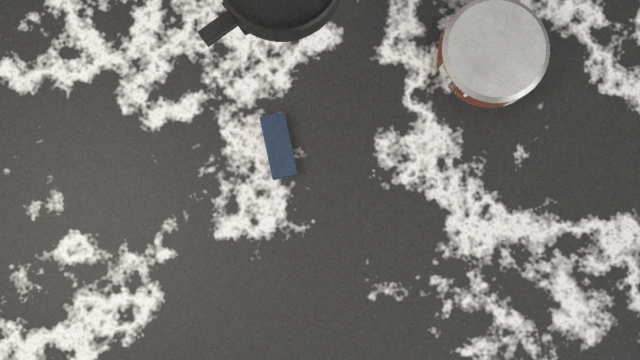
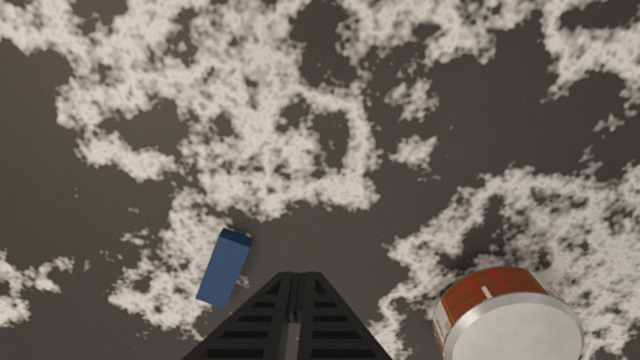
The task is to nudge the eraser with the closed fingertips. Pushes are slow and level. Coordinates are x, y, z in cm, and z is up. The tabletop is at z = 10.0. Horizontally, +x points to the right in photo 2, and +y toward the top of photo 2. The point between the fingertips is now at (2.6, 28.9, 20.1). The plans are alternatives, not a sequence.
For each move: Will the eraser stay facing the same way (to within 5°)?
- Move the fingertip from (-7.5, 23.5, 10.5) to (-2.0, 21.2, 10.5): No
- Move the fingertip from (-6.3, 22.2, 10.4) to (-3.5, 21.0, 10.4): No
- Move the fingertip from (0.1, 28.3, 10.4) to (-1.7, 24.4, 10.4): Yes
